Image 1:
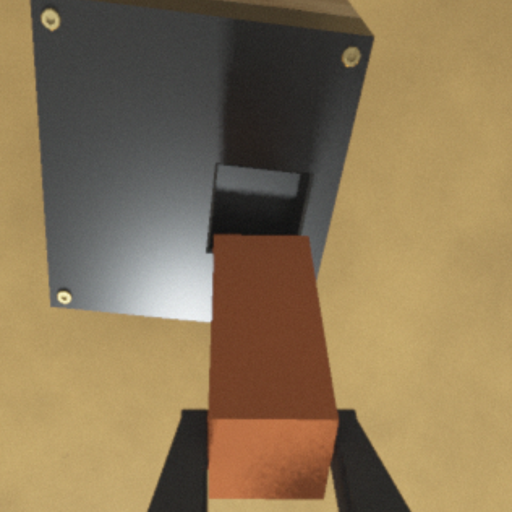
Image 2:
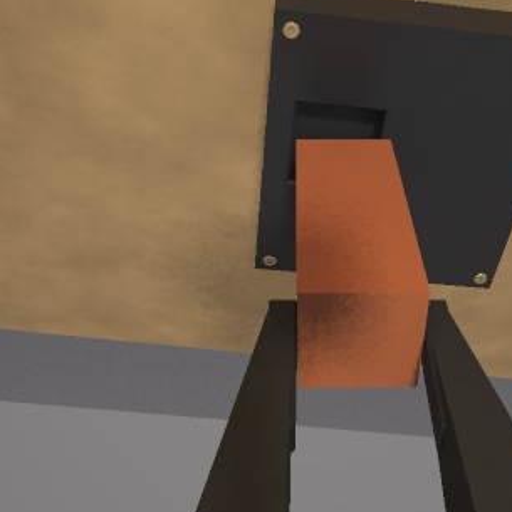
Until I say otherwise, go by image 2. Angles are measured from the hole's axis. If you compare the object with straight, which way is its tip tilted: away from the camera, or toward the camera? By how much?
Away from the camera, 3 degrees
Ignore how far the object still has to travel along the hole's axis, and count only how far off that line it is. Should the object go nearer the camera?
No
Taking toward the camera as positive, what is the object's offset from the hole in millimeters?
5.2 mm
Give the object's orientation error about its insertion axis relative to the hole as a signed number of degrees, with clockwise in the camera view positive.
-6°
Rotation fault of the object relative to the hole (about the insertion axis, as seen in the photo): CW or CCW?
CCW
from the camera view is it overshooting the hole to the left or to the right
to the right
